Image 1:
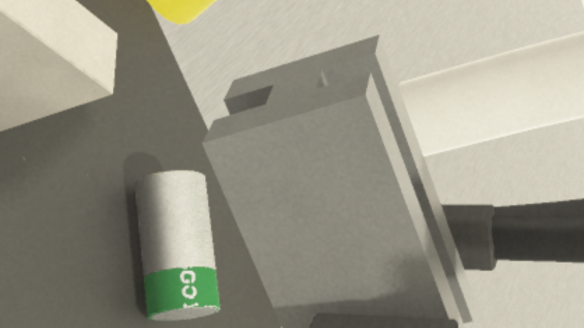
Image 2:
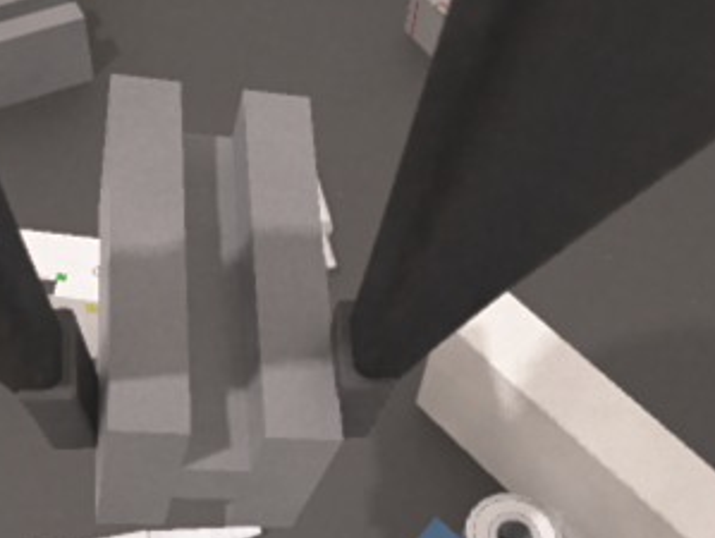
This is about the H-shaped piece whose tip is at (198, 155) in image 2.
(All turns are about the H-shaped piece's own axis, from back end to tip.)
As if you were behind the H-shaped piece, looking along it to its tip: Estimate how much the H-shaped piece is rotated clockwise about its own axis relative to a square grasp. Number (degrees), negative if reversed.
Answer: 10
